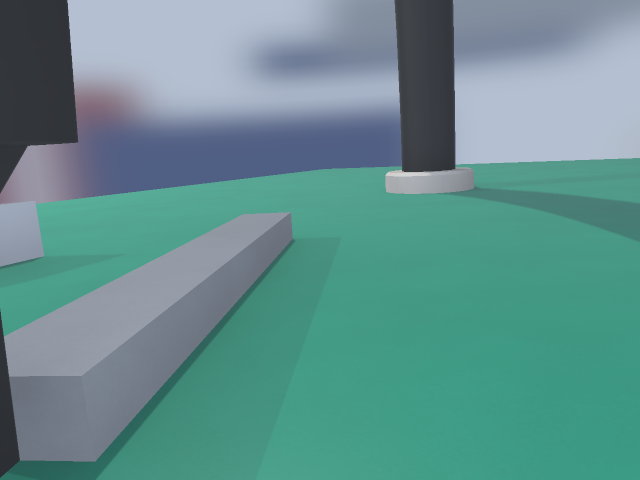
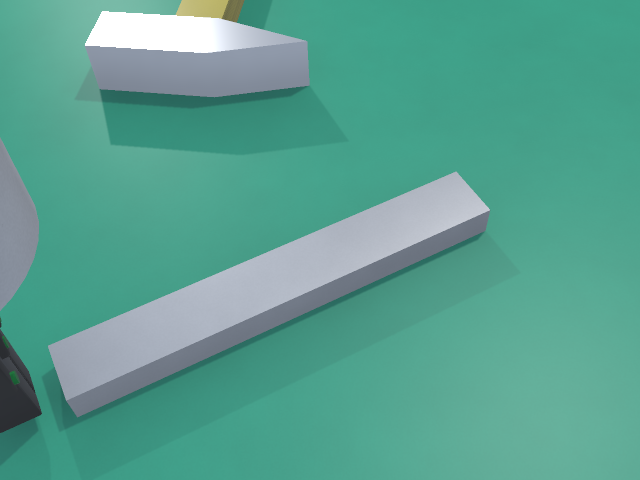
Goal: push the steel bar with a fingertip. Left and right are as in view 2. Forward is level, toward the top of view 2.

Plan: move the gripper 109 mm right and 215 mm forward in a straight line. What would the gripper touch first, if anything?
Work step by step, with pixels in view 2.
Path of the gripper's tip: [14, 400] to [303, 44]
Height above the table: 8 mm to 8 mm
After 13 mm, a finger hits the steel bar at [58, 376].
Answer: The steel bar
